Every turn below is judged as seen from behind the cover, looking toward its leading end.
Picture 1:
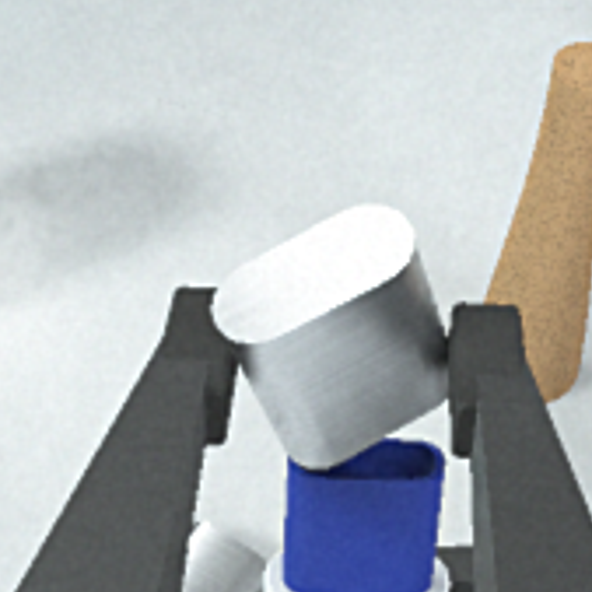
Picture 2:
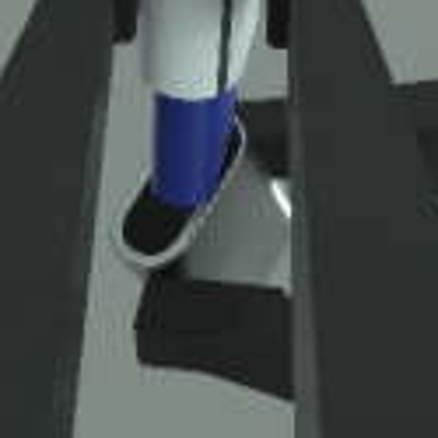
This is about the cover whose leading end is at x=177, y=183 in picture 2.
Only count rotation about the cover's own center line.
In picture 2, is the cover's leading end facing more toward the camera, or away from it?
Toward
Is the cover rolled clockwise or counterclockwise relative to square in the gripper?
Counterclockwise
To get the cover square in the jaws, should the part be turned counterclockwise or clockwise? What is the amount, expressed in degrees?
Clockwise, 27 deg
